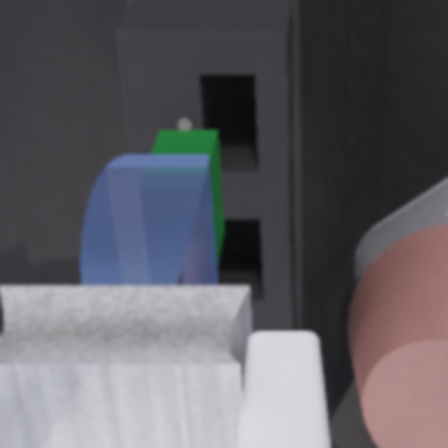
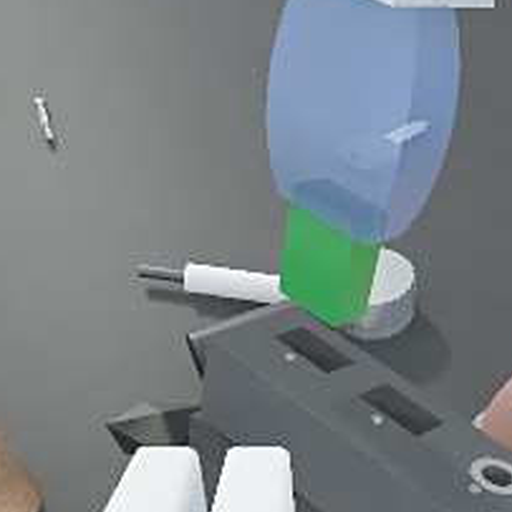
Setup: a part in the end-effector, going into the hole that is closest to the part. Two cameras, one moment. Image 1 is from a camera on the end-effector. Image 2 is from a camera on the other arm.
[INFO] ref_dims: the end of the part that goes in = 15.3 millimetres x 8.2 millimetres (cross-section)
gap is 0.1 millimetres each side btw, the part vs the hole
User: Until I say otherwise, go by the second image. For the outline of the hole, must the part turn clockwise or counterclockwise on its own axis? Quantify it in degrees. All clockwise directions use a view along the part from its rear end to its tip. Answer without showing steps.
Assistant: 0°
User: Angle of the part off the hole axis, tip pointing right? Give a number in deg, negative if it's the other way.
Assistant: 0
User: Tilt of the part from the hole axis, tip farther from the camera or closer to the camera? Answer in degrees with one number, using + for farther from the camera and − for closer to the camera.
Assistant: 0
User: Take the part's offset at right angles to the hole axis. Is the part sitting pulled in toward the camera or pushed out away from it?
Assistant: Pulled in toward the camera, 5.6 mm.
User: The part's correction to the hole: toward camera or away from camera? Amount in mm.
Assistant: Away from camera, 5.6 mm.
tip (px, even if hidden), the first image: (193, 178)
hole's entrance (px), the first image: (229, 124)
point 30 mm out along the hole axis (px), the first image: (212, 209)
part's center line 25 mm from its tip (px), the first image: (173, 259)
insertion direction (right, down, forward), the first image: [0.00, -0.61, 0.79]
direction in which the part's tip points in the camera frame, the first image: [0.00, -0.61, 0.79]
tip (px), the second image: (321, 304)
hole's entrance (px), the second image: (314, 349)
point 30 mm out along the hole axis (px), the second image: (341, 205)
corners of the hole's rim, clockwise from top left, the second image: (273, 336), (303, 326), (356, 362), (327, 373)
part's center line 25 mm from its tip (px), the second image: (345, 172)
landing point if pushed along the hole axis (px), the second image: (310, 363)
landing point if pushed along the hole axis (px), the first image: (202, 144)
